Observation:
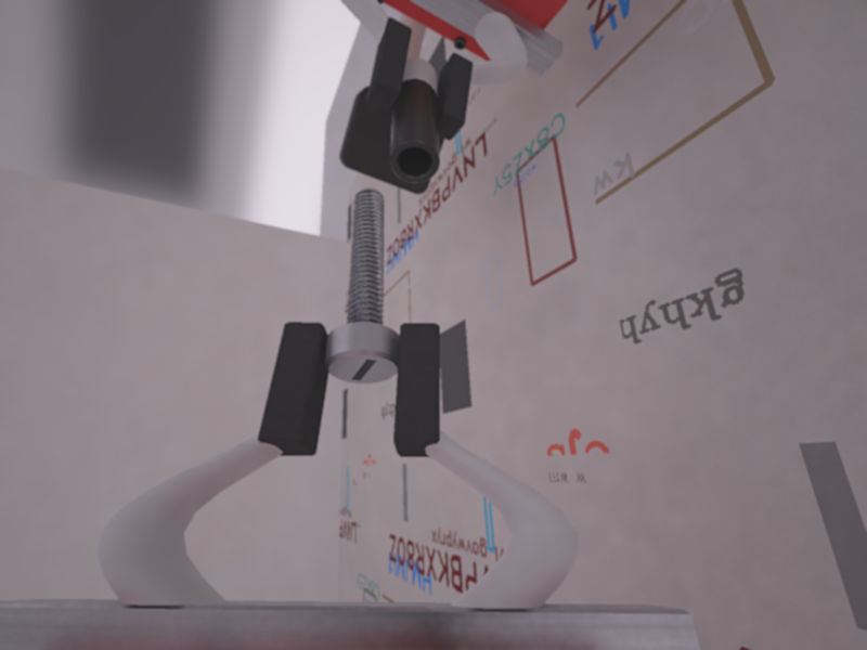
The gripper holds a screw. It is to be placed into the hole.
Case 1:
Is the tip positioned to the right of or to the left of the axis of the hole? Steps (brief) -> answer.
Tip at [369, 198], hole at [415, 163]
Gap along the axis ≈ 14.5 mm
Pushed straight in, it lands at [372, 163]
Its miss has a component of 42.3 px to the left
Scale that way ≈ 3.57 px/mm
Offset = 42.3 / 3.57 = 11.8 mm
=> left
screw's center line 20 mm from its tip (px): [367, 257]
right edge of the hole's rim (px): [431, 165]
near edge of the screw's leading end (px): [369, 187]
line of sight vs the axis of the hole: 37°
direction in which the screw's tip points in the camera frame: [-0.06, -0.86, 0.51]
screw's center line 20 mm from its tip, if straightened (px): [364, 256]
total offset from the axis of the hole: 11.9 mm
